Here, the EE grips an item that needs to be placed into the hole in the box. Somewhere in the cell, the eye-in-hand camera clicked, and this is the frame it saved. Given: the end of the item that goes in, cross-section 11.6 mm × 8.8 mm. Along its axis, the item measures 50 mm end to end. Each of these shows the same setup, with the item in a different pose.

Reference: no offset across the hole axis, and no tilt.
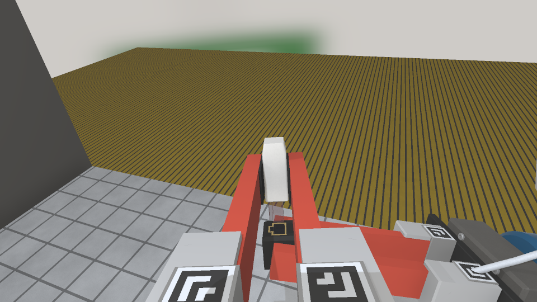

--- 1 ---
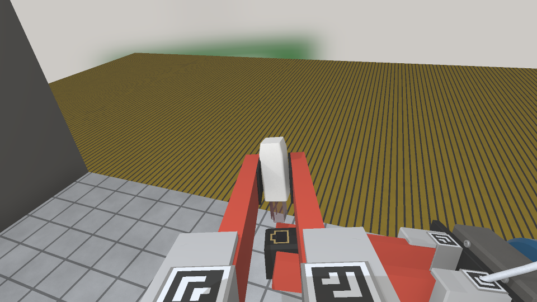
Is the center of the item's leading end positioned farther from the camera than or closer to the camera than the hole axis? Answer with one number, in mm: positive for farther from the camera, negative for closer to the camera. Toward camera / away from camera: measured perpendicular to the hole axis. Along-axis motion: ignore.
6
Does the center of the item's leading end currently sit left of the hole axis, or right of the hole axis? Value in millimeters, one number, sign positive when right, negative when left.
0
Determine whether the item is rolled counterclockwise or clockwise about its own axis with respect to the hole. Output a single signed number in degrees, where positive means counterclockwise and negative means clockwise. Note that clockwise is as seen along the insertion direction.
-11
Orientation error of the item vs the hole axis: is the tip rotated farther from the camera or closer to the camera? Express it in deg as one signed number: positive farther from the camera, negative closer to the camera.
0
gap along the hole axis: 10 mm

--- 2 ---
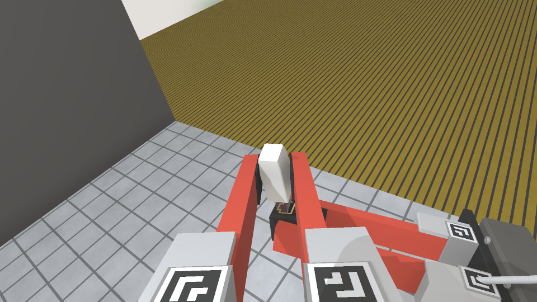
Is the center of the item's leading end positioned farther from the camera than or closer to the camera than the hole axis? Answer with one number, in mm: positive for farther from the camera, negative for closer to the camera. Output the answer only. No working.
-4
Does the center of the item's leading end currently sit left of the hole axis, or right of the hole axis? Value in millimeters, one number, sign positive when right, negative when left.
-2
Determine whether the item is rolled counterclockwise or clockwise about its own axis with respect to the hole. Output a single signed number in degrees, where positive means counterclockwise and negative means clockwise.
0
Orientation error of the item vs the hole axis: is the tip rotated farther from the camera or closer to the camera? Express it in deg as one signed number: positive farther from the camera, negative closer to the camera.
18
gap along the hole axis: 4 mm

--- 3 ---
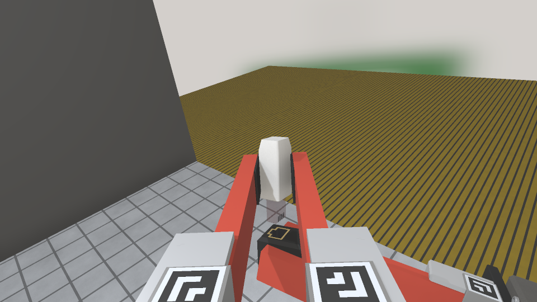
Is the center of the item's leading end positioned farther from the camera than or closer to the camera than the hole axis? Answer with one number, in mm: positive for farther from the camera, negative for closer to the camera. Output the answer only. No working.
0
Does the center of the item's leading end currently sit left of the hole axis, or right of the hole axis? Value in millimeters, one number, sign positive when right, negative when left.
-2
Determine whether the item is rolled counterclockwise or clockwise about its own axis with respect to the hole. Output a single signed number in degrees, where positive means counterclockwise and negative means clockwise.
-7
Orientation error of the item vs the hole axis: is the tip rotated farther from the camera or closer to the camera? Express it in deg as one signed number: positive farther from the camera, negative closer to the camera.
-1
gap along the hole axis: 9 mm

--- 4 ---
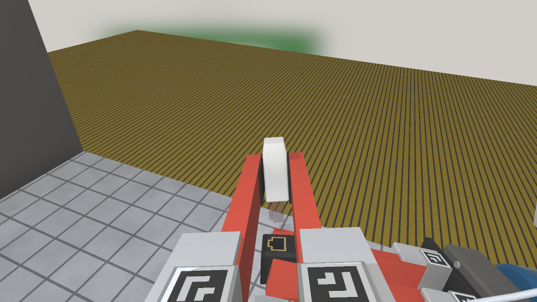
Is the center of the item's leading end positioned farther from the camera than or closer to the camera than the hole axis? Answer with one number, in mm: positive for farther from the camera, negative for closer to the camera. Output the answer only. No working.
5
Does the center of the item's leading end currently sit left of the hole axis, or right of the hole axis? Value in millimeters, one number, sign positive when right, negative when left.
-1
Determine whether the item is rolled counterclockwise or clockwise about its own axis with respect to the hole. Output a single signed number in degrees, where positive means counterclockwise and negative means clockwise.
2
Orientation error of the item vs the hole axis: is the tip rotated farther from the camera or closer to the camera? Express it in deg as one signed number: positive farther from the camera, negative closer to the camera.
0
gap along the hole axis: 15 mm

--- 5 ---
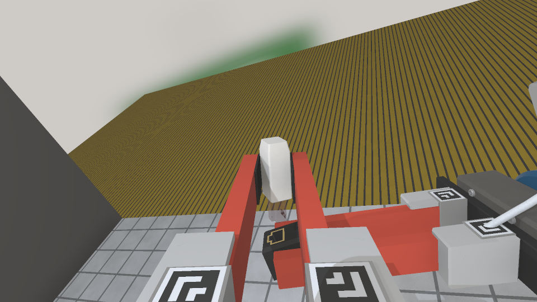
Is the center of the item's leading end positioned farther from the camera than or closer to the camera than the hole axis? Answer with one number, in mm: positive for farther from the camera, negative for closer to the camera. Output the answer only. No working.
3
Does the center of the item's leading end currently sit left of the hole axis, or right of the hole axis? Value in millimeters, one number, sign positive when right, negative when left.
5
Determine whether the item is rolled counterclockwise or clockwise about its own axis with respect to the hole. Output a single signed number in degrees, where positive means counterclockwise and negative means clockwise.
22
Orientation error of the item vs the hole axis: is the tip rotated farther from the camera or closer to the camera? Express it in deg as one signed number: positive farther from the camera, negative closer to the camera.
4
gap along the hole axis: 10 mm

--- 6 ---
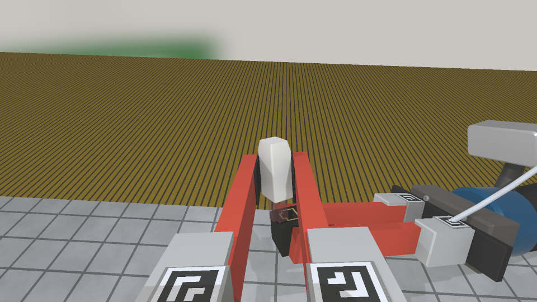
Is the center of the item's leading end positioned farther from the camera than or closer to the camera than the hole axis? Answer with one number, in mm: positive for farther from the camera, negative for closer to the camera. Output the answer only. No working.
-4
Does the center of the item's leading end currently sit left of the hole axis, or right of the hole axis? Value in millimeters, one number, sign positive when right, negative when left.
-7
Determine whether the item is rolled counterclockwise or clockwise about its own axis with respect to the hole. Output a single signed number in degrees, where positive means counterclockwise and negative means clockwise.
13
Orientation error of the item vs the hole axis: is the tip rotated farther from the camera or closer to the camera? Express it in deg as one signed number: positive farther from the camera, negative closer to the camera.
0
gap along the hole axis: 0 mm

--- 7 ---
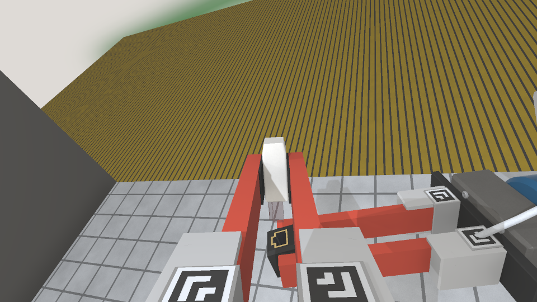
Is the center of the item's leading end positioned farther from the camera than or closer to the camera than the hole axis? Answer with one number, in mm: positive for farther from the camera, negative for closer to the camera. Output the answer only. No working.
-2
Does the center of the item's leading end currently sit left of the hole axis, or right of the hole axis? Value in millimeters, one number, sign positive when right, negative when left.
4
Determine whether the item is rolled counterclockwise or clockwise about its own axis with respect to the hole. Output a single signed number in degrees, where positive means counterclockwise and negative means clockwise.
0
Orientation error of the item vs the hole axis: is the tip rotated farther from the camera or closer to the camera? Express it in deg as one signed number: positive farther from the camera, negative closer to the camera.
-6
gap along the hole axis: 17 mm
